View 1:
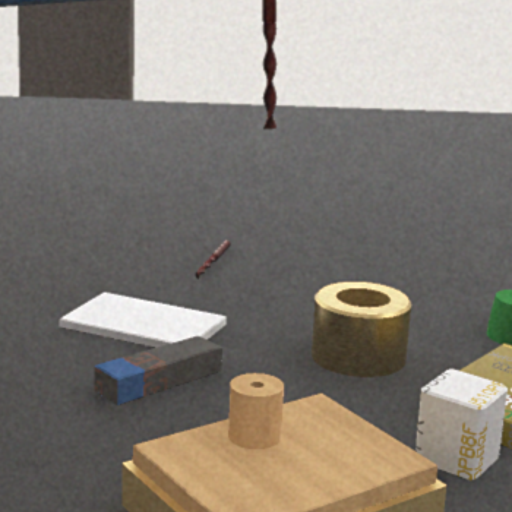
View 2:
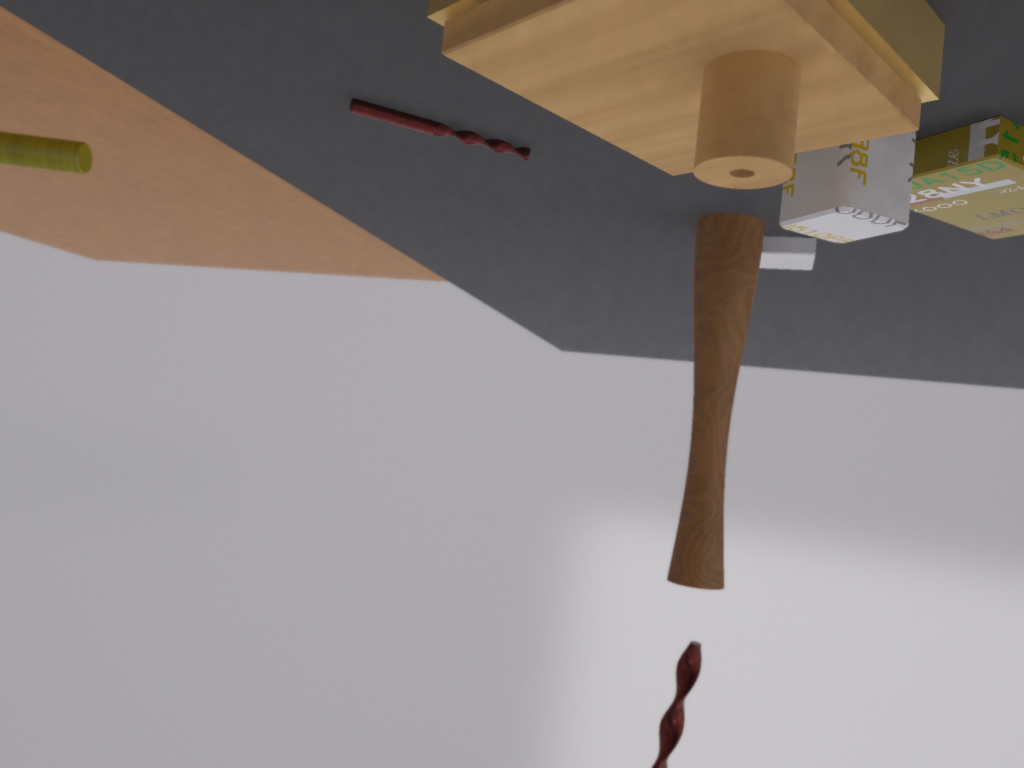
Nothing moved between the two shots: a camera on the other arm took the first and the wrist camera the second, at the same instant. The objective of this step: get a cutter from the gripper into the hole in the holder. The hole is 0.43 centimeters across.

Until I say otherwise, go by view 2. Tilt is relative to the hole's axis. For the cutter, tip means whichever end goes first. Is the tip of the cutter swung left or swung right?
It's swung right.
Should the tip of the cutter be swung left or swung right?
It should be swung left.
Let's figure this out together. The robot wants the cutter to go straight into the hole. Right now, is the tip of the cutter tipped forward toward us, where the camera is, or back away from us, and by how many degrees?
Back away from us, 4 degrees.
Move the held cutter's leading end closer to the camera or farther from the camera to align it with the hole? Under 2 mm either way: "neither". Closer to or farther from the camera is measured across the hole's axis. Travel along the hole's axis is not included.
neither
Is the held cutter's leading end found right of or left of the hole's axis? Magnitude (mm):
left, 0.1 mm
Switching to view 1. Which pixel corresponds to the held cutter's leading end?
(270, 128)
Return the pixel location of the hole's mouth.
(257, 384)
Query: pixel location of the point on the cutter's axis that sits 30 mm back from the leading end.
(269, 23)
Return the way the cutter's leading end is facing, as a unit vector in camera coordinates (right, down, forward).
[0.00, 0.88, 0.48]
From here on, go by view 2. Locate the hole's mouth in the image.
(742, 173)
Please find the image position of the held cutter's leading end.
(695, 643)
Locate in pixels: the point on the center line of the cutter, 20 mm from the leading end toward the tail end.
(661, 762)
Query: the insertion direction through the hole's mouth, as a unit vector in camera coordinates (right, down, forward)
[0.11, -0.99, 0.05]
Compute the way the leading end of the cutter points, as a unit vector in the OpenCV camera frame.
[0.30, -0.95, 0.07]
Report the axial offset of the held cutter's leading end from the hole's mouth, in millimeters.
79.0 mm
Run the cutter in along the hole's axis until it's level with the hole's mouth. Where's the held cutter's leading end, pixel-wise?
(741, 173)
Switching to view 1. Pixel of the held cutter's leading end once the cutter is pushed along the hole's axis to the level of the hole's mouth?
(257, 384)
